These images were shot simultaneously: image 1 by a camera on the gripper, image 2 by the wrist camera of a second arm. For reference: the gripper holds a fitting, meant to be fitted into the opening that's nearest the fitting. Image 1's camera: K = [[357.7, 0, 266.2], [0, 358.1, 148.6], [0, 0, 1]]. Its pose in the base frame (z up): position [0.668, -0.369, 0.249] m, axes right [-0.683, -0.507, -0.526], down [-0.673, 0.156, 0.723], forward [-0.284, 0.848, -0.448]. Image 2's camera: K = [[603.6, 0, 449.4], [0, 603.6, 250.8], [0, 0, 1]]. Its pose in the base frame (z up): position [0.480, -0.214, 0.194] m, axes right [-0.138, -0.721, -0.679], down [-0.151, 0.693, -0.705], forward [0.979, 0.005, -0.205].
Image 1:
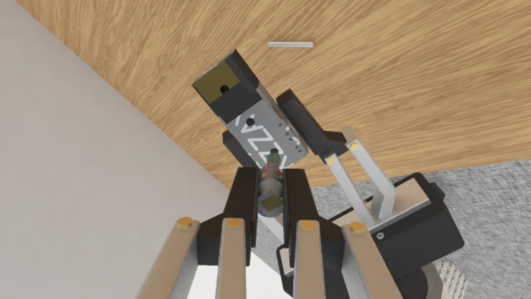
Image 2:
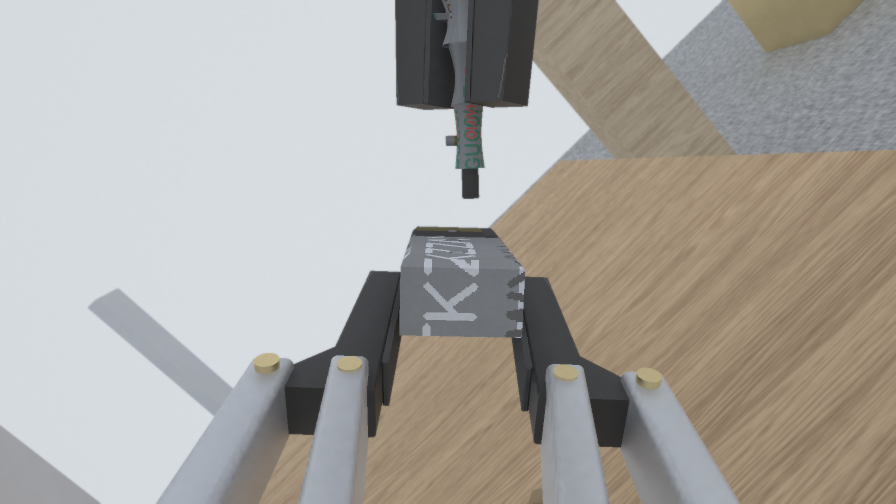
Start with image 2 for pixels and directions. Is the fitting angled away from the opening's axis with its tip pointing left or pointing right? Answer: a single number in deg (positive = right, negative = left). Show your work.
Tip at [470, 198]
30 mm back along its center line: [467, 61]
If it were straight, that would be at [475, 61]
The difference has a component of 8.2 px left
At about 4.54 px/mm, that's 8.2 / 4.54 = 1.8 mm
Its rear end leans asin(1.8 / 30) = 3° that way, so its tip points right
Answer: 3
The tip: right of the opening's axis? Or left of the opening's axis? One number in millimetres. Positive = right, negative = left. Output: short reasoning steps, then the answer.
Tip at [470, 198], opening at [457, 251]
Gap along the axis ≈ 11.8 mm
Pushed straight in, it lands at [469, 249]
Its miss has a component of 11.7 px right
Scale that way ≈ 4.4 px/mm
Offset = 11.7 / 4.4 = 2.7 mm
Answer: 2.7
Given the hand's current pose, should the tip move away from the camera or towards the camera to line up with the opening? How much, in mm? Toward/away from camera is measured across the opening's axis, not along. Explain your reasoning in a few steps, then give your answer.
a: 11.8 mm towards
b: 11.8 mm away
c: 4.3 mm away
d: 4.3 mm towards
Image 2: tip at [470, 198], opening at [457, 251]
Image 1: tip at [274, 152], opening at [274, 152]
Let g be the gap along the axis, d the offset away from image 2's camera, and s the offset to the right in image 2
s ≈ 2.7 mm
In image 2 it looks 12.3 mm out along the axis: 0.99 g + 0.15 d = 12.3
In image 1 it looks 0.2 mm out along the axis: 0.41 g - 0.77 d - 0.49 s = 0.2
Solving: g = 11.8 mm, d = 4.3 mm
Answer: d
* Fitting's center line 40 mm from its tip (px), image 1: [270, 200]
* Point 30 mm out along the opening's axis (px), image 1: [274, 180]
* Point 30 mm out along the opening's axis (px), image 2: [461, 114]
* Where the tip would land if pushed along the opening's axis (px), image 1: [274, 143]
